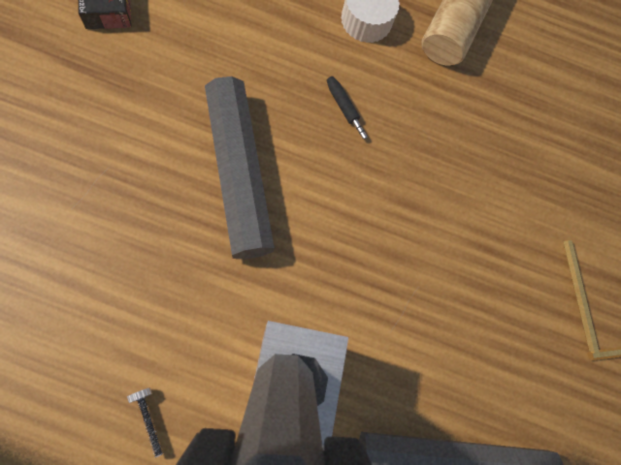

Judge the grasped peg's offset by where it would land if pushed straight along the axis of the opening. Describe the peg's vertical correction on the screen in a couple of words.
Move it down
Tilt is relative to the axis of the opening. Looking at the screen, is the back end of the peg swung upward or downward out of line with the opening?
downward
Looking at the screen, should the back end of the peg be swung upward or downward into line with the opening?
upward
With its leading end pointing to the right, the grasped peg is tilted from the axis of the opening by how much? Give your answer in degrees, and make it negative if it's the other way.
4.4
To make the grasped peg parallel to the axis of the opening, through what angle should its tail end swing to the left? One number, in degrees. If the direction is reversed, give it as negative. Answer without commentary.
-4.4
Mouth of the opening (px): [298, 384]
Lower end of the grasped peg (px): [284, 382]
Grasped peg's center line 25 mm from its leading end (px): [283, 399]
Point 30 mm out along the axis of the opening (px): [305, 386]
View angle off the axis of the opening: 5.2°
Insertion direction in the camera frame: [-0.11, 0.25, 0.96]
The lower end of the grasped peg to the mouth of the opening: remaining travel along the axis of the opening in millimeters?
Hard to tell from nearly end-on: probably 0 to 20 mm. A side view would help.
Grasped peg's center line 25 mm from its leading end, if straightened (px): [288, 383]
